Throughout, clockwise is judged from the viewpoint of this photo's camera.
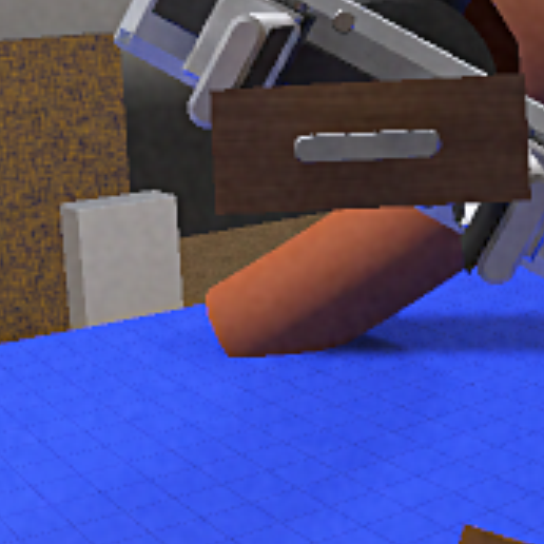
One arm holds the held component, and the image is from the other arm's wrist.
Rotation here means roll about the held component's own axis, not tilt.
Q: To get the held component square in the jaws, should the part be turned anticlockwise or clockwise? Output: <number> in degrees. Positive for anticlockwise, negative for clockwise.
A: -32
